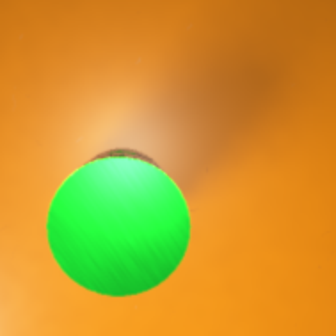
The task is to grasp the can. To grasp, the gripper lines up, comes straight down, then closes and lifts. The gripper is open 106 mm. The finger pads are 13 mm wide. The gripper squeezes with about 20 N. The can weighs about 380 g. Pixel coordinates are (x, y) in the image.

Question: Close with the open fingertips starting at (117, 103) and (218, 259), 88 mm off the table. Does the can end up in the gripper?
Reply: No.
